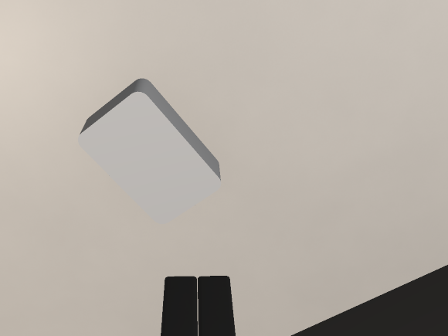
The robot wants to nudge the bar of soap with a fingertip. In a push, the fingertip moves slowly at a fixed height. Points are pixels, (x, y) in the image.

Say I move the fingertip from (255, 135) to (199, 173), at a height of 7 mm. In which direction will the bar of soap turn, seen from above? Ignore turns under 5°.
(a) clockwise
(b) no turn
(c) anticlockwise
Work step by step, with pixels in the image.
In the image, it goes mostly left.
The center of mass is at (152, 153).
The push's line passes below the center of mass.
Pushing left, below the center of mass, turns it clockwise.
Answer: a
